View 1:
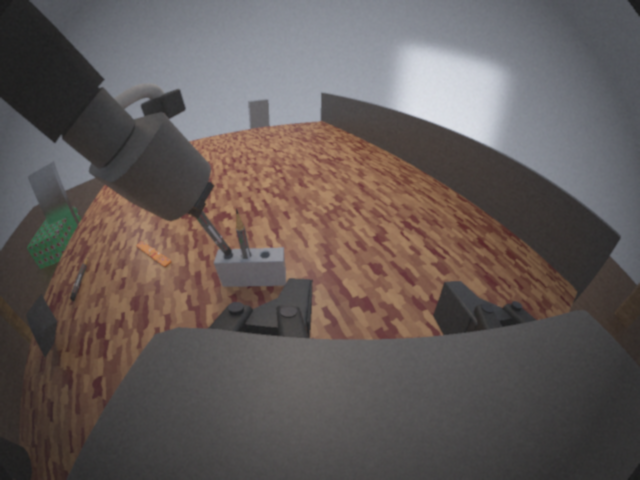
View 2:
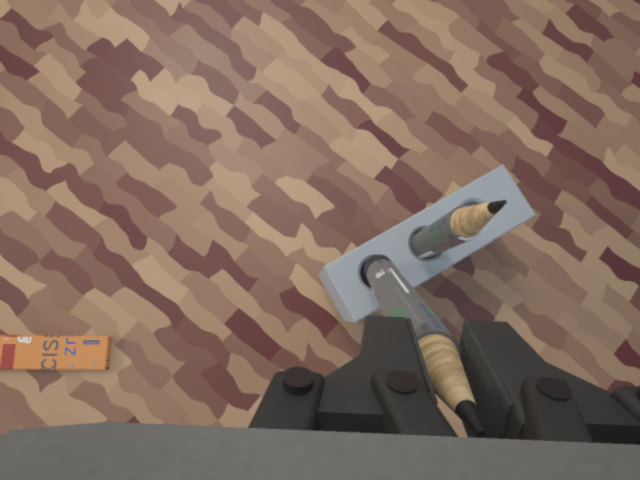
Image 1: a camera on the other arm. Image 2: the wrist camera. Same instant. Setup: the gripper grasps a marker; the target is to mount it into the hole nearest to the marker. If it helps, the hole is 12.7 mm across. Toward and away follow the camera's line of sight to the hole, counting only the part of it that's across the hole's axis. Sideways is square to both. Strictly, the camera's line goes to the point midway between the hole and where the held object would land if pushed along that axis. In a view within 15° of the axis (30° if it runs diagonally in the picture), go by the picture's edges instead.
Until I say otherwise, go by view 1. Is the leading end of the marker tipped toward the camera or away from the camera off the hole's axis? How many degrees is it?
9° away
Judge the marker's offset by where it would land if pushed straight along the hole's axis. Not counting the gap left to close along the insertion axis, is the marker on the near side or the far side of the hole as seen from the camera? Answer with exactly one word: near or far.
far
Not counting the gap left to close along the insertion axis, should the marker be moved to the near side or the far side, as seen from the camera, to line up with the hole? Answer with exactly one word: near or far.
near
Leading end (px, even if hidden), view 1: (228, 252)
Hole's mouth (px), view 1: (228, 255)
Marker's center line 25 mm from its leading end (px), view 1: (219, 241)
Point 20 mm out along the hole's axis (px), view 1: (224, 243)
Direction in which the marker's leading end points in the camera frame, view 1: [0.15, 0.58, 0.80]
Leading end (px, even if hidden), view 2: (378, 267)
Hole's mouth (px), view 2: (376, 272)
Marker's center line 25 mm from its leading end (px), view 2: (387, 283)
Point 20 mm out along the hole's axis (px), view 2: (386, 267)
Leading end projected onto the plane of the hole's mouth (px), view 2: (376, 268)
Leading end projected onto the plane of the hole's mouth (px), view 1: (229, 254)
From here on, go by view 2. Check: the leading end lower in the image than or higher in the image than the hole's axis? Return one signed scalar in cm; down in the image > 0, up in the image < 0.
-0.15
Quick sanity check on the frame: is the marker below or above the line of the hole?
Above
